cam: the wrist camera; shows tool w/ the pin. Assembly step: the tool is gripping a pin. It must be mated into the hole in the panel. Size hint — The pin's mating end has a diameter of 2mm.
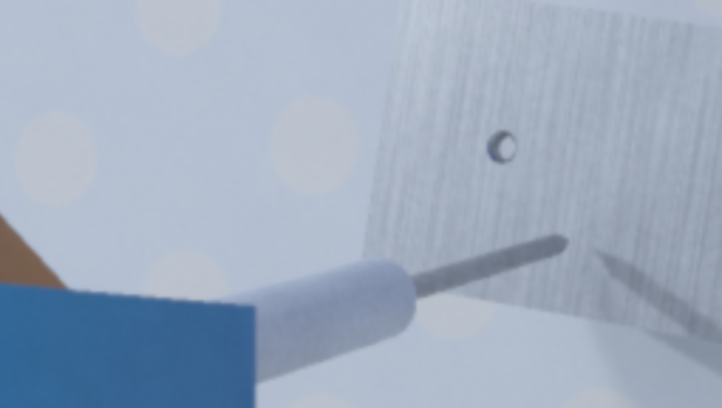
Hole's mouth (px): (502, 147)
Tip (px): (568, 240)
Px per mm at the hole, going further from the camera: 9.6
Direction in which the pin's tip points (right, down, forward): [0.26, -0.14, 0.96]
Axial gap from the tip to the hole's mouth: 2.1 mm
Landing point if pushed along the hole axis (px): (576, 241)
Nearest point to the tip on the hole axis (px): (492, 145)
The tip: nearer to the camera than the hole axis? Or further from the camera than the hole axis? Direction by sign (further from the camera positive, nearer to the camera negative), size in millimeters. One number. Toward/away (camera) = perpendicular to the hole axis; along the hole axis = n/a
-8.7
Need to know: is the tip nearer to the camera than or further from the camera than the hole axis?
Nearer
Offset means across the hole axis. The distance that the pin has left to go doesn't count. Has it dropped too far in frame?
Yes
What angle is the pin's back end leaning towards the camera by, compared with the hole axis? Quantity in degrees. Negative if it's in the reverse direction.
2
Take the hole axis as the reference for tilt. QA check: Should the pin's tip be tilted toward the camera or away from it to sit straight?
The tip should be tilted 2° toward the camera.
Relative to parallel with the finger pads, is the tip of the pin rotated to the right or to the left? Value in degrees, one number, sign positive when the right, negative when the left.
-1
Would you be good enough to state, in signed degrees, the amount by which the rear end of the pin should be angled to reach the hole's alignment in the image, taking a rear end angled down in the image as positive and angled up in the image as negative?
-8°
